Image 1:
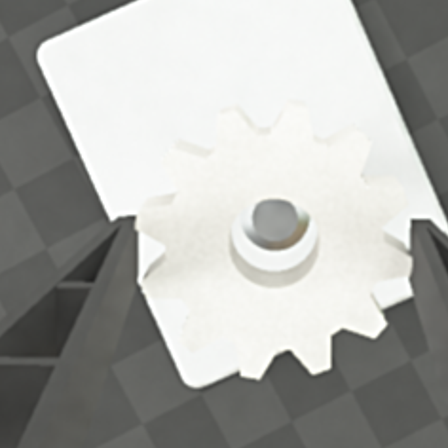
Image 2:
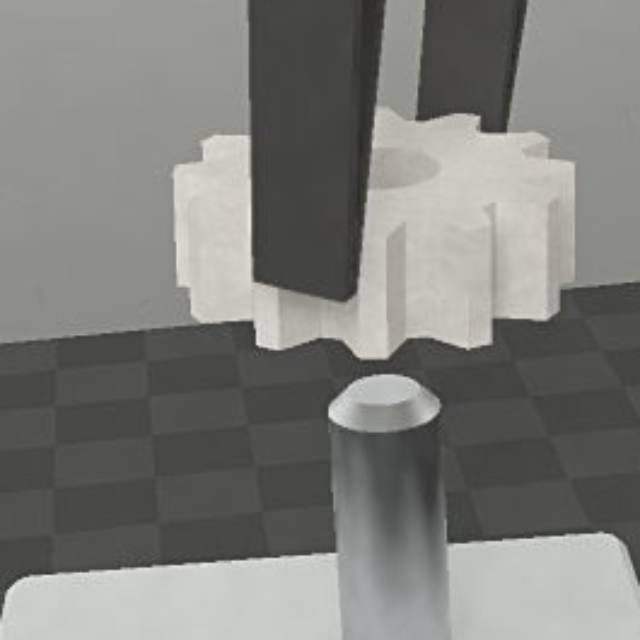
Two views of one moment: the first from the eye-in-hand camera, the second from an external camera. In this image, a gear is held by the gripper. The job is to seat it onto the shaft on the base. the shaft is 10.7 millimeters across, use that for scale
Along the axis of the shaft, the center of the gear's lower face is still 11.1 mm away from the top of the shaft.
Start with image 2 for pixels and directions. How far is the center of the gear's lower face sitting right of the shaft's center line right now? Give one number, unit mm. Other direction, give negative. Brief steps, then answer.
Leading end at (375, 278), shaft at (383, 389)
Gap along the axis ≈ 11.1 mm
Pushed straight on, it lands at (382, 389)
Its miss has a component of 1.2 px left
Scale that way ≈ 10.61 px/mm
Offset = 1.2 / 10.61 = 0.1 mm
Answer: -0.1
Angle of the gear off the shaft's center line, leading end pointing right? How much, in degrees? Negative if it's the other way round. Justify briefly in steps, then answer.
Leading end at (375, 278)
10 mm back along its center line: (374, 177)
If it were straight, that would be at (370, 177)
The difference has a component of 4.3 px right
At about 10.88 px/mm, that's 4.3 / 10.88 = 0.4 mm
Its rear end leans asin(0.4 / 10) = 2° that way, so its leading end points left
Answer: -2
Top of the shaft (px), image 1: (274, 218)
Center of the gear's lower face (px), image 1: (274, 228)
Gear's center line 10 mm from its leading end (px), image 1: (274, 242)
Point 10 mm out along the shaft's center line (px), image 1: (274, 228)
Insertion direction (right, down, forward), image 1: [0.02, -0.08, 1.00]
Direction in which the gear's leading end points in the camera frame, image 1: [0.01, -0.12, 0.99]
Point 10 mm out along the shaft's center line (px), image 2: (377, 290)
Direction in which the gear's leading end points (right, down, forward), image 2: [0.01, 0.96, 0.27]
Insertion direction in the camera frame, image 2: [0.05, 0.96, 0.26]
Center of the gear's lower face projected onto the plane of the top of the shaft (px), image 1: (274, 217)
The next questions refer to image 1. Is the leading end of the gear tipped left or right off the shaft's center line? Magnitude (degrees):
0 degrees
